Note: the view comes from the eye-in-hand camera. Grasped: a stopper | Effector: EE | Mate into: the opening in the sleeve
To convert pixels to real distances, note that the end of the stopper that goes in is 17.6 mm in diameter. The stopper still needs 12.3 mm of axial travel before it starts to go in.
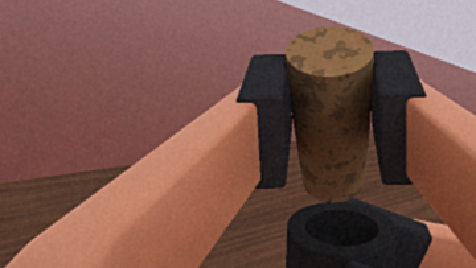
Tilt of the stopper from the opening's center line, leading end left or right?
right

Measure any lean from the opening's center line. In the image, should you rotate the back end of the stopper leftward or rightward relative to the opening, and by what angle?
Rightward, 3.3°

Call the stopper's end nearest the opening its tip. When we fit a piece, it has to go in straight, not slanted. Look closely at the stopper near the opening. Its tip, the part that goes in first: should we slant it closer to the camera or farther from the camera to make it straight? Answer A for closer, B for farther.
A
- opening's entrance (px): (341, 226)
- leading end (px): (333, 179)
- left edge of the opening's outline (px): (305, 224)
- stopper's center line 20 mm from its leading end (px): (331, 114)
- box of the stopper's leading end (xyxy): [302, 158, 364, 202]
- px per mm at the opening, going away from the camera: 2.0
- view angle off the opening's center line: 61.9 degrees
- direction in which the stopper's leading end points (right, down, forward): [0.03, 0.84, 0.54]
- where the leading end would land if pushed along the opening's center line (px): (331, 226)
